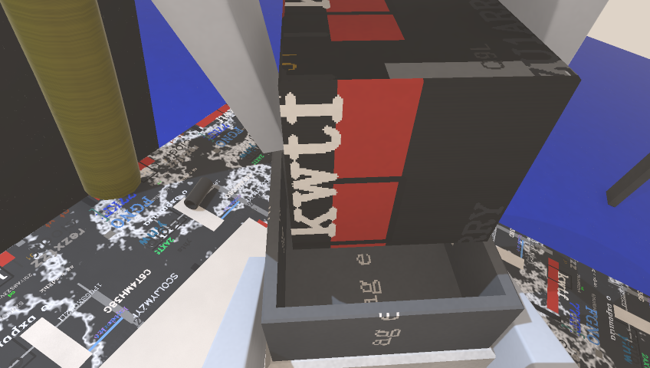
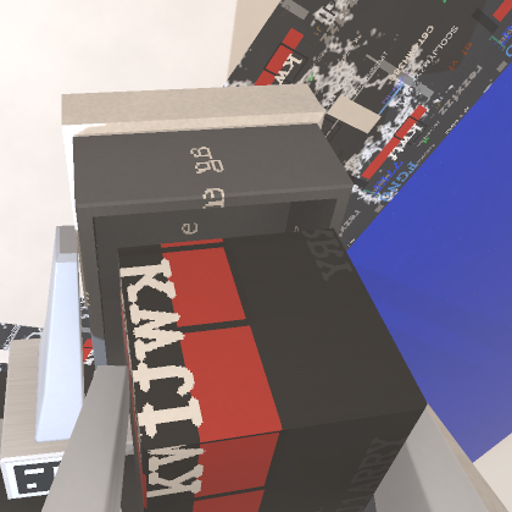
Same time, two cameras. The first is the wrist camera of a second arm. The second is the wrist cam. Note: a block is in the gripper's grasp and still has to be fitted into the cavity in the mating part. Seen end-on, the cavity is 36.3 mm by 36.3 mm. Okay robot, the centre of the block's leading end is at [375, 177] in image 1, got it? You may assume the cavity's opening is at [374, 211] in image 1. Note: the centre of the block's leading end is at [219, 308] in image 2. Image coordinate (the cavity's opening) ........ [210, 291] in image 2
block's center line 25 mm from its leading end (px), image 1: [397, 46]
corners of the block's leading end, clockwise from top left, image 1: [293, 129], [434, 125], [486, 242], [293, 250]
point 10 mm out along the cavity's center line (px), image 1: [380, 174]
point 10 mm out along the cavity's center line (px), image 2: [223, 339]
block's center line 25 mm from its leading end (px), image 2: [262, 461]
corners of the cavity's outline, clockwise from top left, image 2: [92, 217], [337, 198], [296, 345], [107, 367]
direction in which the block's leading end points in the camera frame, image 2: [-0.18, -0.68, 0.71]
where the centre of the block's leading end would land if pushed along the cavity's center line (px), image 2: [212, 279]
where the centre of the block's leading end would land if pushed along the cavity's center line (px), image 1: [372, 199]
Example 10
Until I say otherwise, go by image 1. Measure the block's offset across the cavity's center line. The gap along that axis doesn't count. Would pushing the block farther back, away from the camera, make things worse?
Yes
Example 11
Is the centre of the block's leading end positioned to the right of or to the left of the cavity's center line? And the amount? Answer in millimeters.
left, 0.8 mm
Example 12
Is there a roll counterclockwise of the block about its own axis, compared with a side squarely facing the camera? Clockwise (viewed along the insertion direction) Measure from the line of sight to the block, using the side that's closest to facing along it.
yes
